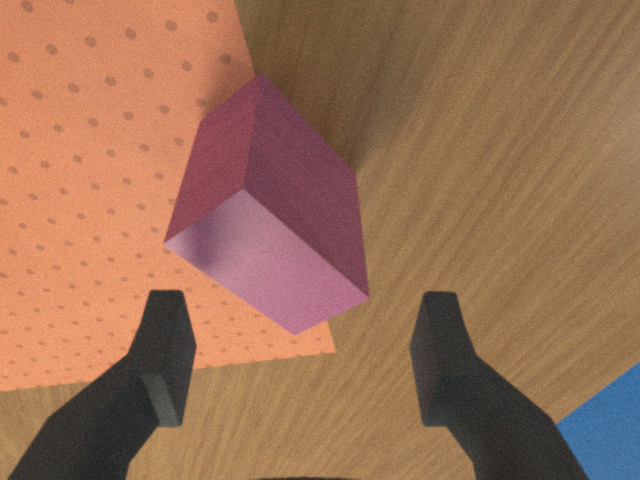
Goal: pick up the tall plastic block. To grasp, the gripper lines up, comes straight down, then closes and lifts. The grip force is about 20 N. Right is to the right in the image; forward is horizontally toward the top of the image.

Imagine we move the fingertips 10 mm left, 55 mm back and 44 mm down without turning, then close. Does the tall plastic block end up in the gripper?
No.

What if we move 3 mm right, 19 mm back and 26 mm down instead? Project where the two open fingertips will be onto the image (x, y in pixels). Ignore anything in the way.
(223, 292) and (406, 293)

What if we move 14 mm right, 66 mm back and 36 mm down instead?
(267, 343) and (415, 344)

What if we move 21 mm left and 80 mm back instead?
(174, 445) and (335, 445)
